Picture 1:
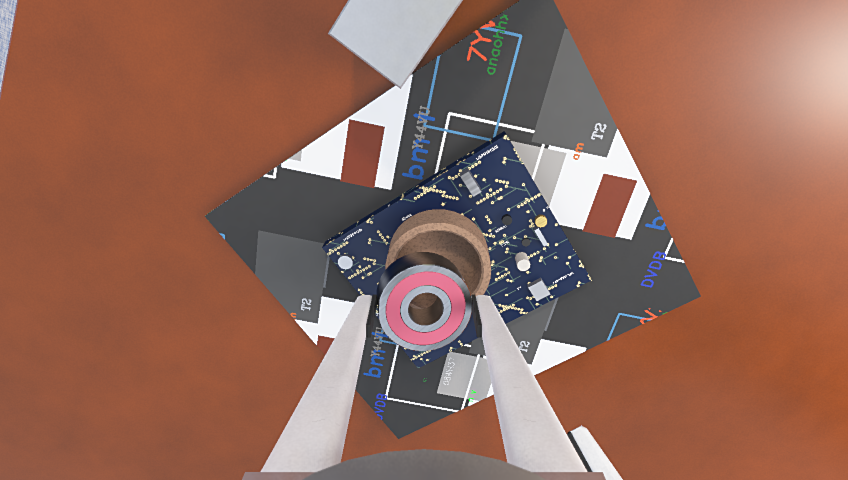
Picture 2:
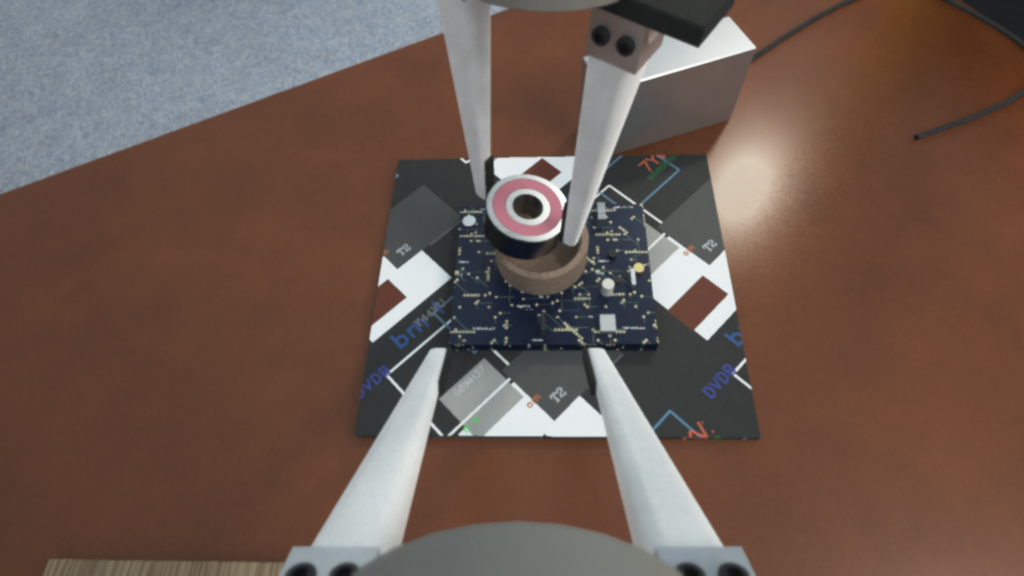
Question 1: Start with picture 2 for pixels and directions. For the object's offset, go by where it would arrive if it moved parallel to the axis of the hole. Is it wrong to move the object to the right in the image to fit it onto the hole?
No
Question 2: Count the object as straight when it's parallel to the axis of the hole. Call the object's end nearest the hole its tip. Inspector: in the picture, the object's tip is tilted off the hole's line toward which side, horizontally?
Left
